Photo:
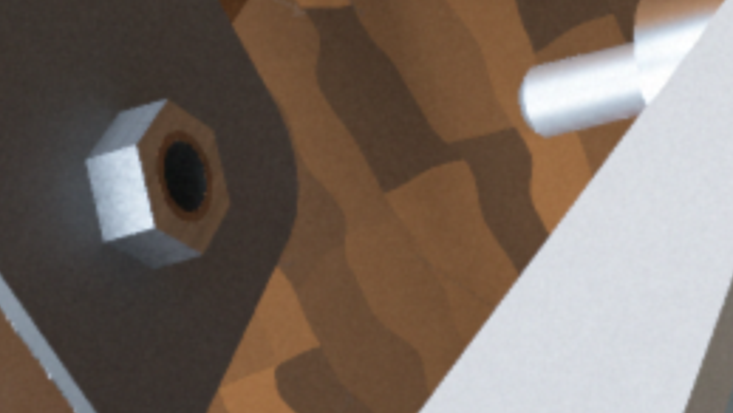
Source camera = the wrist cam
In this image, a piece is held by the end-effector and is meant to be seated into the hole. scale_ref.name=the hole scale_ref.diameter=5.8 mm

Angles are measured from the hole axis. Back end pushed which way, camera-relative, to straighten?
Away from the camera.

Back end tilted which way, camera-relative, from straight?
Toward the camera.

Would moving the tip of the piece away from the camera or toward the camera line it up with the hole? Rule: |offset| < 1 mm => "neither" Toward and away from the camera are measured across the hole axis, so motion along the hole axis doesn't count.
away

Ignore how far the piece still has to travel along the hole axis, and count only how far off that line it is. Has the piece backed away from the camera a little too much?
No
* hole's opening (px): (185, 176)
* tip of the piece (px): (531, 104)
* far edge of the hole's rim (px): (204, 170)
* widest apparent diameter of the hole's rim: 72 px
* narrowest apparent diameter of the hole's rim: 41 px
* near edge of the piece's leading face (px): (520, 107)
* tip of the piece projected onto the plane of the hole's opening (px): (157, 213)
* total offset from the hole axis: 5.2 mm
